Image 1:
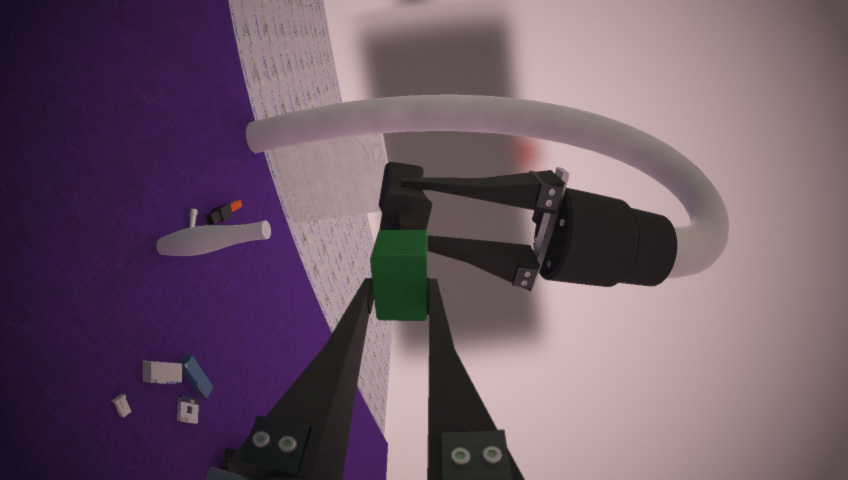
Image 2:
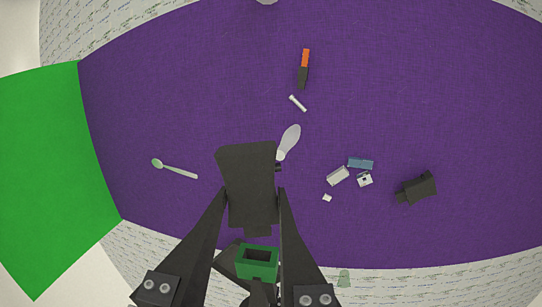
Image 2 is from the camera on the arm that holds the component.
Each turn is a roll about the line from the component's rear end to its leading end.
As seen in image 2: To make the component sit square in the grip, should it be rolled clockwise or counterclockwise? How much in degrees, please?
3° clockwise
